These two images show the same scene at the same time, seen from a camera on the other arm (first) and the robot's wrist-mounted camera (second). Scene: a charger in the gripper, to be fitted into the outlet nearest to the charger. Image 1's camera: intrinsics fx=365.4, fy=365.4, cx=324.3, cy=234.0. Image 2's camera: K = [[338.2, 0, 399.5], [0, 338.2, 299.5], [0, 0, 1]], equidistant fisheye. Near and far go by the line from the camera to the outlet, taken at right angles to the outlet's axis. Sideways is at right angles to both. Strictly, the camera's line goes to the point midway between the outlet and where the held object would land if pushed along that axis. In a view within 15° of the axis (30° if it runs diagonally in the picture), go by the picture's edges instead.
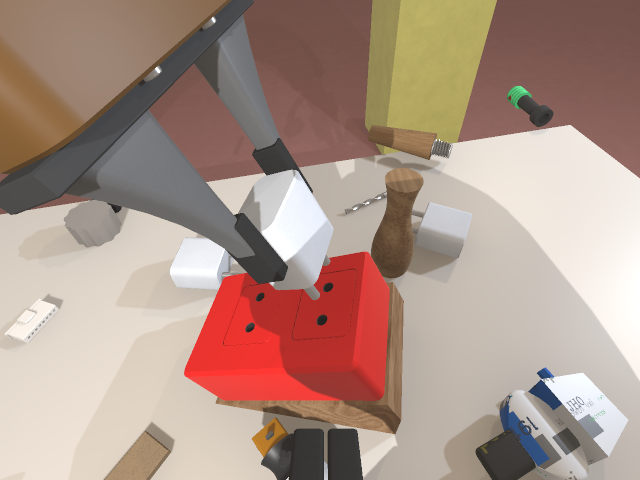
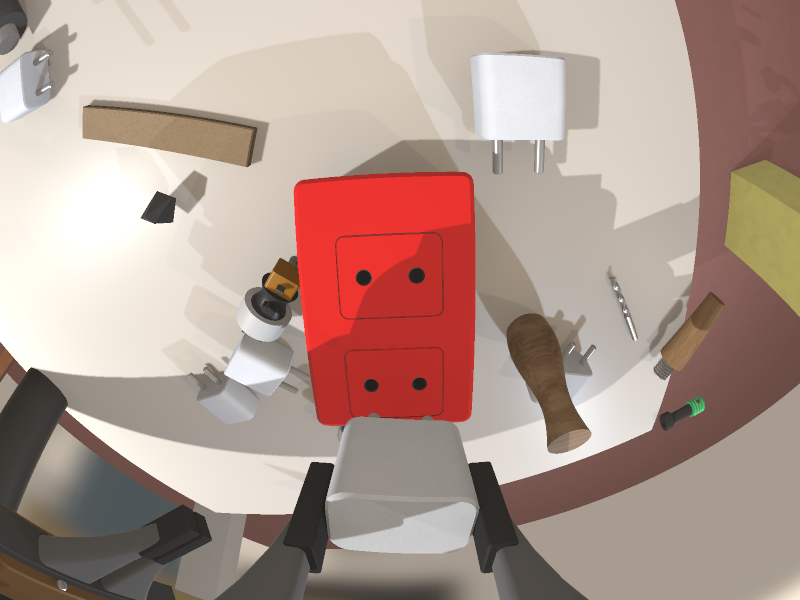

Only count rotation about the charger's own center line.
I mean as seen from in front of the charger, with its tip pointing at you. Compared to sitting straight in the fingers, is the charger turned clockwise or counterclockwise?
Counterclockwise
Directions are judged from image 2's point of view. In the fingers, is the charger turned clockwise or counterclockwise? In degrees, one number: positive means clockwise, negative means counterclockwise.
4
